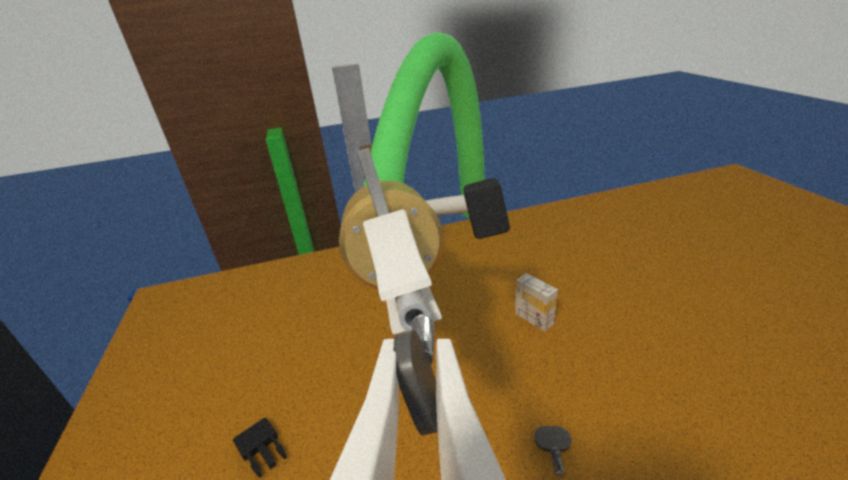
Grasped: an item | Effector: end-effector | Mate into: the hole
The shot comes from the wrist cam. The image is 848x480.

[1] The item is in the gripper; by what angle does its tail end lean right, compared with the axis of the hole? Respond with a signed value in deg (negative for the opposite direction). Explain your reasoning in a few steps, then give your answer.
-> Leading end at (422, 323)
30 mm back along its center line: (419, 380)
If it were straight, that would be at (438, 370)
The difference has a component of 20.9 px left
At about 3.51 px/mm, that's 20.9 / 3.51 = 6.0 mm
Its tail end leans asin(6.0 / 30) = 12° that way, so its leading end points right
Answer: -12
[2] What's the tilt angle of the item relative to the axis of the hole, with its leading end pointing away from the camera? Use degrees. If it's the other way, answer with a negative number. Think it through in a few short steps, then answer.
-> Leading end at (422, 323)
30 mm back along its center line: (419, 380)
If it were straight, that would be at (438, 370)
The difference has a component of 4.2 px away from the camera
At about 3.03 px/mm, that's 4.2 / 3.03 = 1.4 mm
Its tail end leans asin(1.4 / 30) = 3° that way, so its leading end points toward the camera
Answer: -3
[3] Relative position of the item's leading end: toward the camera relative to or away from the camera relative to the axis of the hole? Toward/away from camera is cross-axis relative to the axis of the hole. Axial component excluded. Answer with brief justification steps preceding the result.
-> Leading end at (422, 323), hole at (415, 318)
Gap along the axis ≈ 22.9 mm
Pushed straight in, it lands at (414, 298)
Its miss has a component of 19.1 px toward the camera
Scale that way ≈ 2.24 px/mm
Offset = 19.1 / 2.24 = 8.5 mm
Answer: Toward
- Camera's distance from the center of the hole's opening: 17.5 cm
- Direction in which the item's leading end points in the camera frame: [0.03, -0.36, 0.93]
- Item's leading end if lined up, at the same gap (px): (423, 346)
